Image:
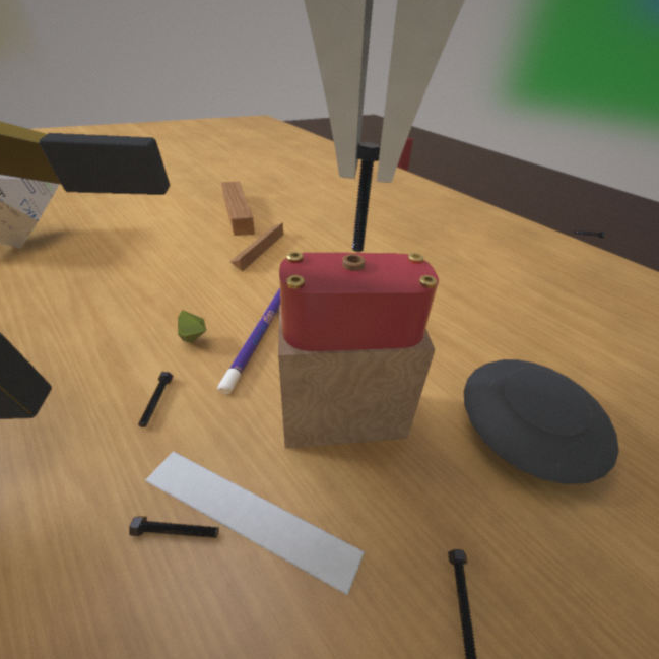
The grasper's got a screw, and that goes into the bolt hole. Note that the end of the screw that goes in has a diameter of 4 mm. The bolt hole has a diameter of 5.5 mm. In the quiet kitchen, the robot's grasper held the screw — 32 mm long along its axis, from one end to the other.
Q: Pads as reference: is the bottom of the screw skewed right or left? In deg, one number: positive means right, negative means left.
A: -1
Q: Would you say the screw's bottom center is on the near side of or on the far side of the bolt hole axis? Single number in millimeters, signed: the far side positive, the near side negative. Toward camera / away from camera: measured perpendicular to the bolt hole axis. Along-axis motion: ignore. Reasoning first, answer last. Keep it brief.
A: Bottom at [357, 249], bolt hole at [354, 259]
Gap along the axis ≈ 8.4 mm
Pushed straight in, it lands at [355, 271]
Its miss has a component of 12.5 px to the near side
Scale that way ≈ 1.43 px/mm
Offset = 12.5 / 1.43 = 8.7 mm
So: -8.7
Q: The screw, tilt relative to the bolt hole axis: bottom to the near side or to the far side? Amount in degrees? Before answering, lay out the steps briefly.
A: If it were straight, the screw would be seen about 62° from end-on
It's seen about 64° from end-on
Its rear end leans 64 - 62 = 2° to the far side, so its bottom points to the near side
So: 2 degrees to the near side
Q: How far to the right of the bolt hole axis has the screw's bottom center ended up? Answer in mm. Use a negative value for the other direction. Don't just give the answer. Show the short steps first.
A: Bottom at [357, 249], bolt hole at [354, 259]
Gap along the axis ≈ 8.4 mm
Pushed straight in, it lands at [355, 271]
Its miss has a component of 2.6 px right
Scale that way ≈ 2.82 px/mm
Offset = 2.6 / 2.82 = 0.9 mm
So: 0.9
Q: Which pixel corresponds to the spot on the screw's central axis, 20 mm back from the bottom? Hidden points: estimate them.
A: [364, 188]
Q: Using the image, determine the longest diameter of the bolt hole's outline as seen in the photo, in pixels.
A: 15
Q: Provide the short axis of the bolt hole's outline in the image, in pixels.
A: 7
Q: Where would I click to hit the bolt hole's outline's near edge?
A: [353, 262]
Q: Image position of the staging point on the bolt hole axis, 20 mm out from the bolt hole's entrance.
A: [359, 205]
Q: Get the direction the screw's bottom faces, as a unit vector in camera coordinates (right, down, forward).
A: [-0.10, 0.77, 0.62]
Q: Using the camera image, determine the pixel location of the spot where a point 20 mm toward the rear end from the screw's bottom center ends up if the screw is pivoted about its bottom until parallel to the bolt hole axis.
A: [363, 188]
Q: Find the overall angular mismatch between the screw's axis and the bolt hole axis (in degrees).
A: 1
